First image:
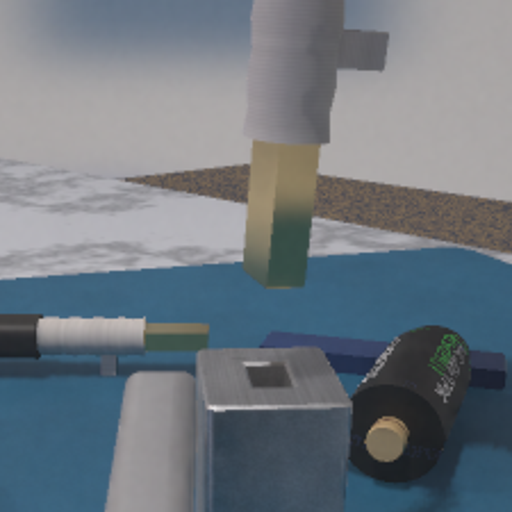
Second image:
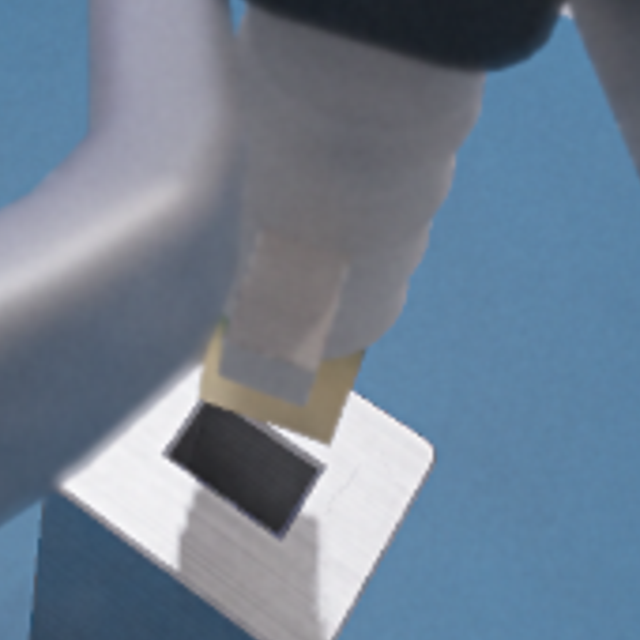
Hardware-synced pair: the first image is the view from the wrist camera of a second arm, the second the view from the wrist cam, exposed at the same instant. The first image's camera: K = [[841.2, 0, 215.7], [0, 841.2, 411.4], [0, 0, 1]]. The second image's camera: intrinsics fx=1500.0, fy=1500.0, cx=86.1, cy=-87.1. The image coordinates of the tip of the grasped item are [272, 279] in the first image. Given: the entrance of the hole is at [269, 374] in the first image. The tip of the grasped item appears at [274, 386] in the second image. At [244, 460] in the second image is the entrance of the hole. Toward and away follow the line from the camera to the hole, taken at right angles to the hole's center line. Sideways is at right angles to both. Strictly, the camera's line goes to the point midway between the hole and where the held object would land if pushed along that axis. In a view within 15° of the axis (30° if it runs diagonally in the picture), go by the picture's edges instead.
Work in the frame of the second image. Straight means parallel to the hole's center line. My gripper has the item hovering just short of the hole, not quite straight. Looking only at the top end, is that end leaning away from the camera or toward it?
Toward the camera.
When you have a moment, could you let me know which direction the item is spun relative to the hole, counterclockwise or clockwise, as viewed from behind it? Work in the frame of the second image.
Counterclockwise
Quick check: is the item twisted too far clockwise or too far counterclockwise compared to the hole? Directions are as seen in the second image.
counterclockwise
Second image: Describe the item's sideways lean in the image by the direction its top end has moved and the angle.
Left, 2.4°
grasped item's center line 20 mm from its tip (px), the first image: [286, 129]
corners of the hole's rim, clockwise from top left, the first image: [245, 363], [284, 362], [294, 386], [252, 386]
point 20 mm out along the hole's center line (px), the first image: [274, 237]
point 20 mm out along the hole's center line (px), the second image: [286, 349]
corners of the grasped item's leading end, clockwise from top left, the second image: [224, 329], [347, 373], [326, 446], [199, 398]
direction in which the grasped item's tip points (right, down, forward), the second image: [0.00, 0.62, 0.78]
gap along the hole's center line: 14.2 mm
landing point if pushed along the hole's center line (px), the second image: [245, 461]
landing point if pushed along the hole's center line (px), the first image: [269, 373]
